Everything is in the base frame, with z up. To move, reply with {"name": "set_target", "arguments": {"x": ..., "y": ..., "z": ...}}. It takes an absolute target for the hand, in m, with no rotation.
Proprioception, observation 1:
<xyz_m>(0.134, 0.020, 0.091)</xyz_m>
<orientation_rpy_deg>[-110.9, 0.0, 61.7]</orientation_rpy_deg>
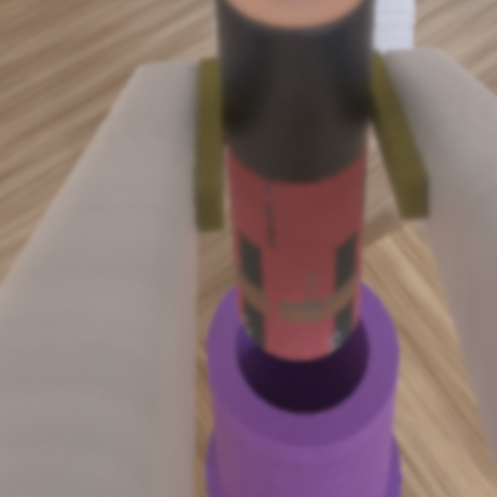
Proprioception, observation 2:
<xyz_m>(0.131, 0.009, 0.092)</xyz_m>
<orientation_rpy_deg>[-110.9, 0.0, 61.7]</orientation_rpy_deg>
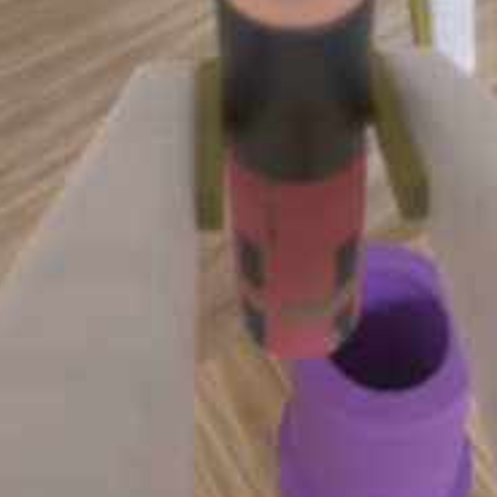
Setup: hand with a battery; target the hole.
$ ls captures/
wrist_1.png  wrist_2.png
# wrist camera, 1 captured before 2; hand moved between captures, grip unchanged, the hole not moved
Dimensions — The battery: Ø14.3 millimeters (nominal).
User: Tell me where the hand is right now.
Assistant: (0.131, 0.009, 0.092)
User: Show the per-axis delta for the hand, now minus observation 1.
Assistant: (-0.003, -0.011, 0.001)
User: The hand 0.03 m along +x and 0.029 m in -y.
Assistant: {"name": "set_target", "arguments": {"x": 0.161, "y": -0.020, "z": 0.092}}
